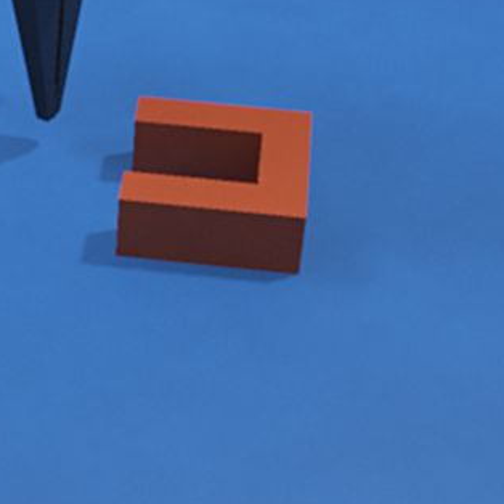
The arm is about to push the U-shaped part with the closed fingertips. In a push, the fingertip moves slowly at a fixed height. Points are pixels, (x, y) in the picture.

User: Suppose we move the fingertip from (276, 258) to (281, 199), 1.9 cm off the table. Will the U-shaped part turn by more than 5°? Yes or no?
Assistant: Yes
